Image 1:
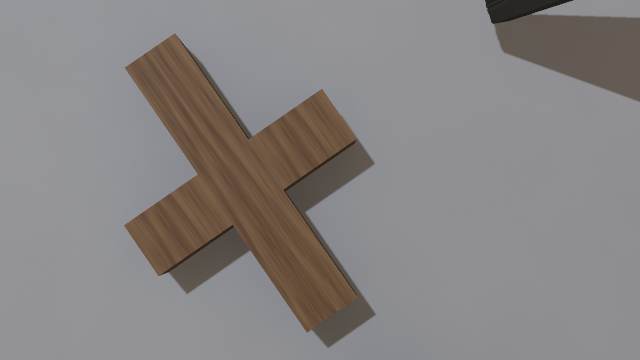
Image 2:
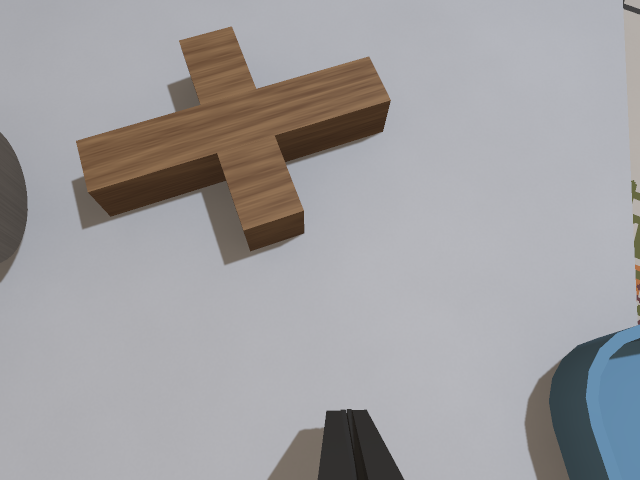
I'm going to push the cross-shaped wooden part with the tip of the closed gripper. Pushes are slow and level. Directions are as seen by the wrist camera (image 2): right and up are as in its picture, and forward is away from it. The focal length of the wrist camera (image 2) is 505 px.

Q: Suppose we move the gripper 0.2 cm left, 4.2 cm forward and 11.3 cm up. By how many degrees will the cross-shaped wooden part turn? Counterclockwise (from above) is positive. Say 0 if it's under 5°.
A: 33

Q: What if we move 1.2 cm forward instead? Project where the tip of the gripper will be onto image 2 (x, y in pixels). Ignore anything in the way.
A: (343, 404)

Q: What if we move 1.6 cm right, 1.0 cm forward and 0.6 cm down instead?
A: (399, 428)
